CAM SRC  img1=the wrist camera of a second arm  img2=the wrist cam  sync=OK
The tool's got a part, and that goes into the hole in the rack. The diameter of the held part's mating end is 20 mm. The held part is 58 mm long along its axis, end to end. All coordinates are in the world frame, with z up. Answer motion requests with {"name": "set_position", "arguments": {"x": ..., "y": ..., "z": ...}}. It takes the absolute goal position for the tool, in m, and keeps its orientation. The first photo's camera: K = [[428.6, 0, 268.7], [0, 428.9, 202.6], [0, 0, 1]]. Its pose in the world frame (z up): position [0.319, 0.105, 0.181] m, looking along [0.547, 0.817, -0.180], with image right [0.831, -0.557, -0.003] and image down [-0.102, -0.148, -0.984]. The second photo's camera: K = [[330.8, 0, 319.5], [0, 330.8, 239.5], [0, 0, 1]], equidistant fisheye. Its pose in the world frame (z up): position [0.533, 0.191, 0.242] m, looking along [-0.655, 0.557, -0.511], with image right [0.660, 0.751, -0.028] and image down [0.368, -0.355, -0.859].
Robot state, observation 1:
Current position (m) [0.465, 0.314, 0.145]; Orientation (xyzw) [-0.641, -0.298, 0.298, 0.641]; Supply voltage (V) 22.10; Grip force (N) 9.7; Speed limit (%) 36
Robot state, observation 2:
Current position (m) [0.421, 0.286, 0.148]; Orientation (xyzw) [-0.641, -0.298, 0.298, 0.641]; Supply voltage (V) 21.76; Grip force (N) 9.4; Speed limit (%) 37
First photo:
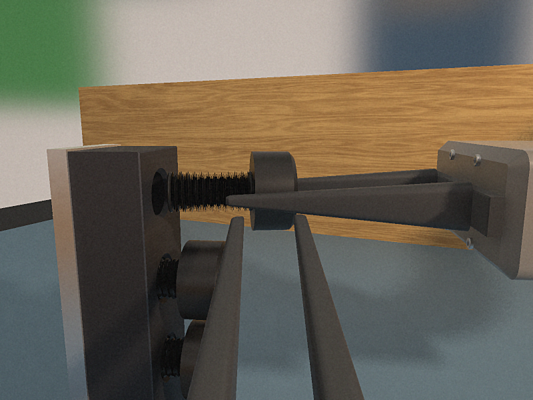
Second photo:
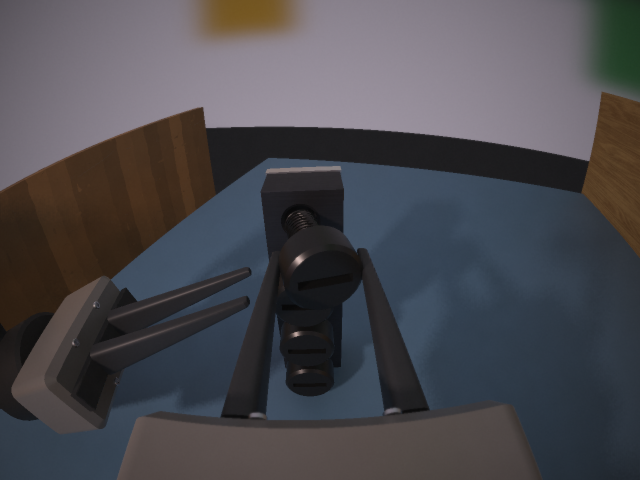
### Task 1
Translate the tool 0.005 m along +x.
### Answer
{"name": "set_position", "arguments": {"x": 0.426, "y": 0.286, "z": 0.148}}
